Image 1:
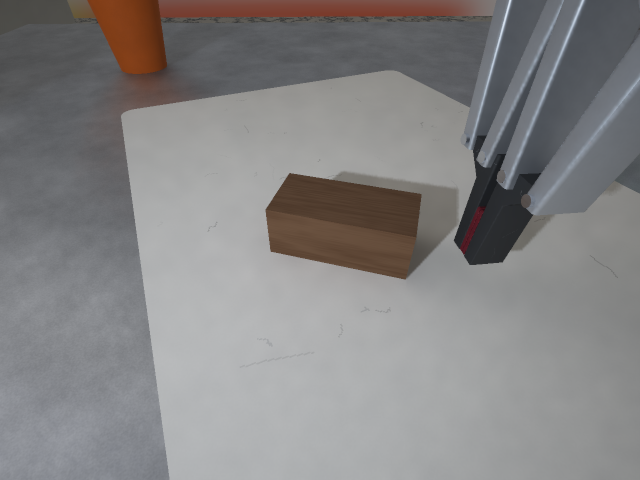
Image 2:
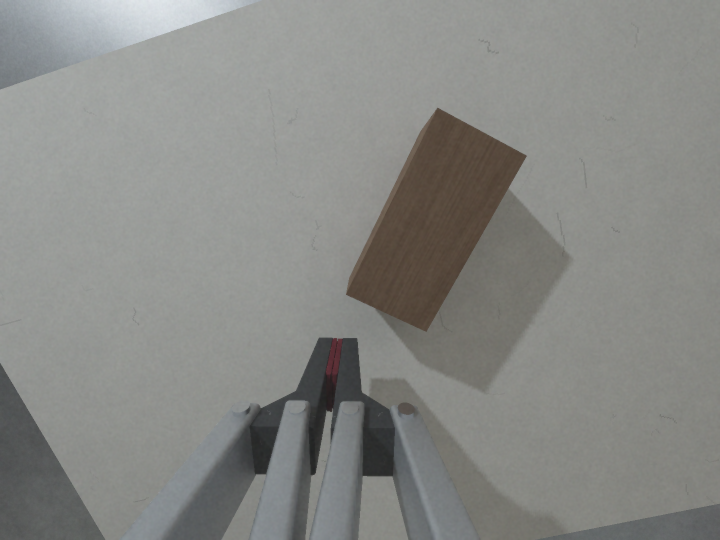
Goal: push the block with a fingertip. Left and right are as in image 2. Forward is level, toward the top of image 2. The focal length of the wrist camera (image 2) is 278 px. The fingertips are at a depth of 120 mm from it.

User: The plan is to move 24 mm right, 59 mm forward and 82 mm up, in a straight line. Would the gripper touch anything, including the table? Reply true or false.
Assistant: false

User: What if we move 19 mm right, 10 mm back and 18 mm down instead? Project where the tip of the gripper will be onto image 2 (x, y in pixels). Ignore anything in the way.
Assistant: [378, 355]

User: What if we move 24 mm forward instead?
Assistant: [337, 302]

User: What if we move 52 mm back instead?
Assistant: [339, 455]
